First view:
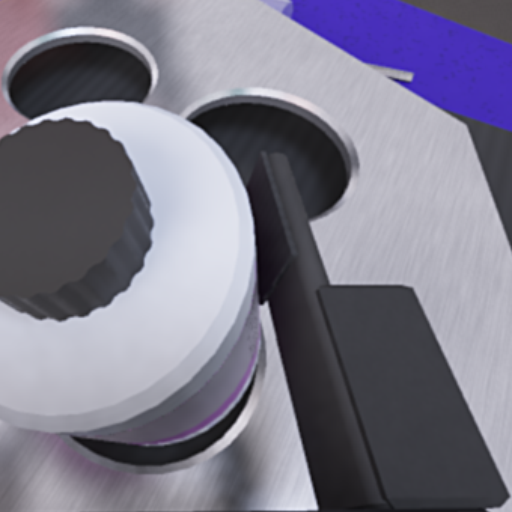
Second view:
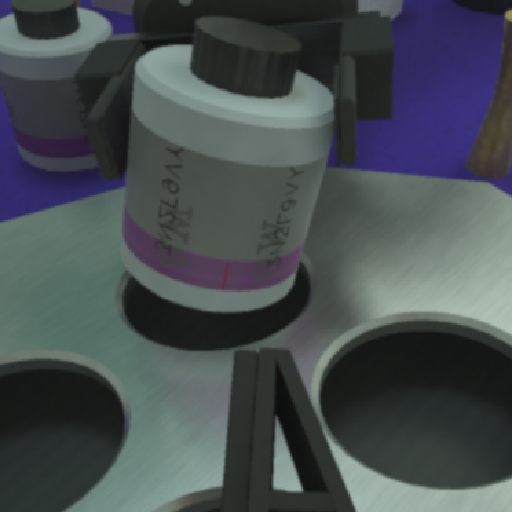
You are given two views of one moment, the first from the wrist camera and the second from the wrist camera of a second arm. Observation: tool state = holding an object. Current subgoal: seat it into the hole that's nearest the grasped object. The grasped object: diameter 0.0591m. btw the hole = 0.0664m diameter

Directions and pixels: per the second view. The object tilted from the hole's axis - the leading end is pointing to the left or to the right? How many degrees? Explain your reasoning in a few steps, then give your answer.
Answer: Leading end at (208, 264)
50 mm back along its center line: (234, 120)
If it were straight, that would be at (187, 121)
The difference has a component of 47.0 px to the right
At about 3.42 px/mm, that's 47.0 / 3.42 = 13.7 mm
Its rear end leans asin(13.7 / 50) = 16° that way, so its leading end points to the left
Answer: left, 16°
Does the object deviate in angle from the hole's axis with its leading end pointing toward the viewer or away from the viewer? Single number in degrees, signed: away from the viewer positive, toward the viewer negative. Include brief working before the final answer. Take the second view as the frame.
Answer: If it were straight, the object would be seen about 56° from end-on
It's seen about 59° from end-on
Its rear end leans 59 - 56 = 3° away from the viewer, so its leading end points toward the viewer
Answer: -3
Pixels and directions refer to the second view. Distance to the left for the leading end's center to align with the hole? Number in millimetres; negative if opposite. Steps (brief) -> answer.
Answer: Leading end at (208, 264), hole at (216, 283)
Gap along the axis ≈ 7.8 mm
Pushed straight in, it lands at (211, 283)
Its miss has a component of 4.5 px to the left
Scale that way ≈ 2.87 px/mm
Offset = 4.5 / 2.87 = 1.6 mm
Answer: -1.6
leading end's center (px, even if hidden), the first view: (148, 324)
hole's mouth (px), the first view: (142, 334)
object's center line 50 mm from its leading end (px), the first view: (90, 258)
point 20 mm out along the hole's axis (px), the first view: (144, 307)
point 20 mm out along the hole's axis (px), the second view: (209, 234)
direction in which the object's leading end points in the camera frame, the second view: [-0.21, 0.75, 0.62]
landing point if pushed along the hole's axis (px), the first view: (148, 334)
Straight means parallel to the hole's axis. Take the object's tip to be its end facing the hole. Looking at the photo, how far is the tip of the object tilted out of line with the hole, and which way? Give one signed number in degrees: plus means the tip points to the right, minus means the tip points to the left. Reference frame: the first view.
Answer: 14°
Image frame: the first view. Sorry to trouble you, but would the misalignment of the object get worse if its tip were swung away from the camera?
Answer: Yes
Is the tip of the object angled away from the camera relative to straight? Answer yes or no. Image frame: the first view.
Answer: yes
